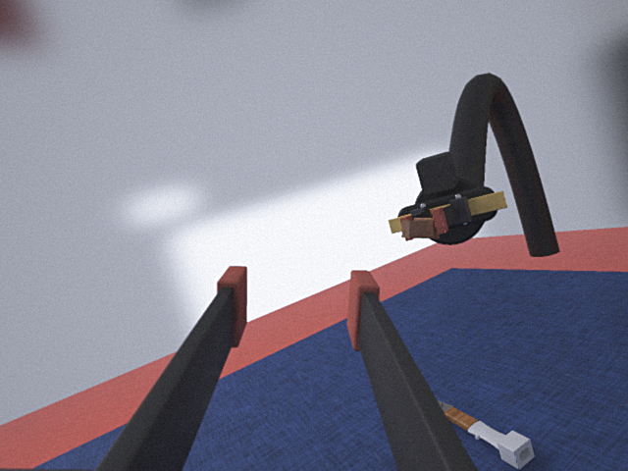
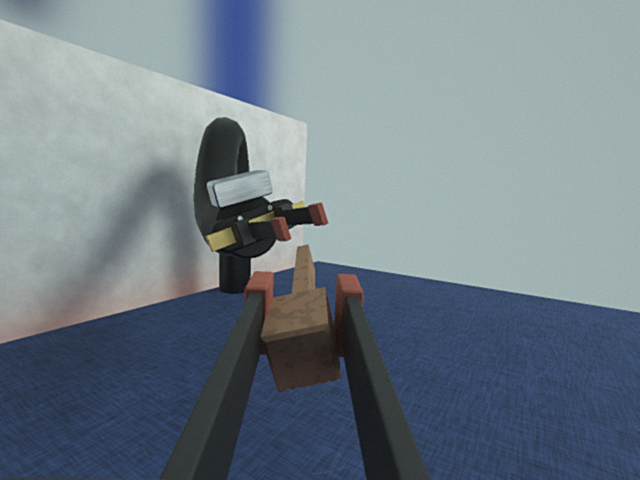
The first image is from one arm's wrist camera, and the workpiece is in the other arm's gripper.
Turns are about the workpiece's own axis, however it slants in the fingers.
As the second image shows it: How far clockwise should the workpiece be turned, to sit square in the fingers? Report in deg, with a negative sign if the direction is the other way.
15
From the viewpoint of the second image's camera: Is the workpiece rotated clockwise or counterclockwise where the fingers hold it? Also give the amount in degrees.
counterclockwise, 15°
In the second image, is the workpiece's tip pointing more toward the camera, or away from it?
away
